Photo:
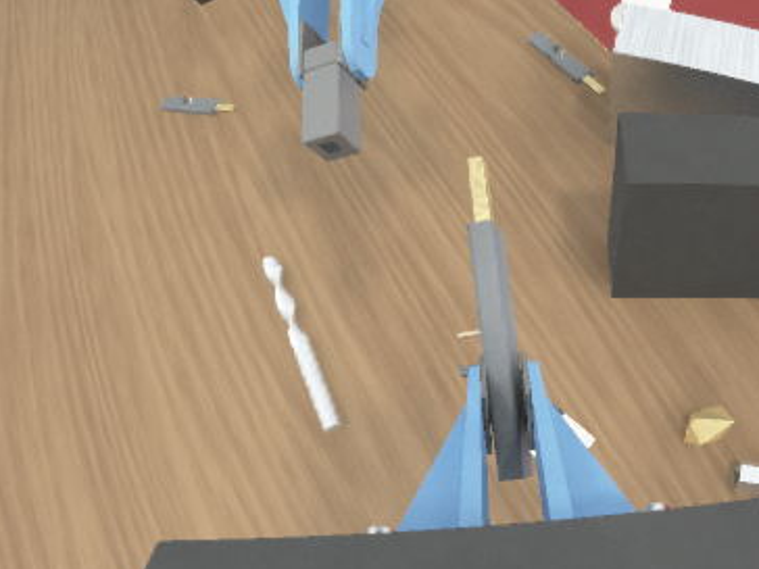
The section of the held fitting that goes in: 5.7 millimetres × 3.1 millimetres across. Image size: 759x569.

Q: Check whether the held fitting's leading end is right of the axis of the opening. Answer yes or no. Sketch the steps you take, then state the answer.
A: Leading end at (477, 161), opening at (331, 148)
Gap along the axis ≈ 2.8 mm
Pushed straight in, it lands at (476, 150)
Its miss has a component of 144.6 px right
Scale that way ≈ 4.79 px/mm
Offset = 144.6 / 4.79 = 30.2 mm
So: yes

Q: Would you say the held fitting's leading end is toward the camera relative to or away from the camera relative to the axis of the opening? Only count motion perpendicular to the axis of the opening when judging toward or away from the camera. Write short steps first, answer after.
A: Leading end at (477, 161), opening at (331, 148)
Gap along the axis ≈ 2.8 mm
Pushed straight in, it lands at (476, 150)
Its miss has a component of 10.5 px away from the camera
Scale that way ≈ 2.12 px/mm
Offset = 10.5 / 2.12 = 5.0 mm
So: away

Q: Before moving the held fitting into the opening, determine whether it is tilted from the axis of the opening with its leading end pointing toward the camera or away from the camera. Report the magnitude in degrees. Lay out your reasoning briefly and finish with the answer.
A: If it were straight, the held fitting would be seen about 65° from end-on
It's seen about 64° from end-on
Its rear end leans 65 - 64 = 1° toward the camera, so its leading end points away from the camera
So: away, 1°

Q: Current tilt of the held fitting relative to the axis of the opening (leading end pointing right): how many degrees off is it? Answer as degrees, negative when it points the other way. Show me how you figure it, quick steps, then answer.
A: Leading end at (477, 161)
50 mm back along its center line: (506, 393)
If it were straight, that would be at (497, 394)
The difference has a component of 8.9 px right
At about 5.05 px/mm, that's 8.9 / 5.05 = 1.8 mm
Its rear end leans asin(1.8 / 50) = 2° that way, so its leading end points left
So: -2

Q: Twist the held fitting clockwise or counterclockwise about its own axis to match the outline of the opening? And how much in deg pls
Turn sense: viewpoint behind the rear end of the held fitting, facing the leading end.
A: Unclear from this view: probably between 9° clockwise and 28° counterclockwise. I'd look again from closer, or from another side.

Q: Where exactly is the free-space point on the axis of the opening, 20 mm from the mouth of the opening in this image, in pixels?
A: (333, 238)
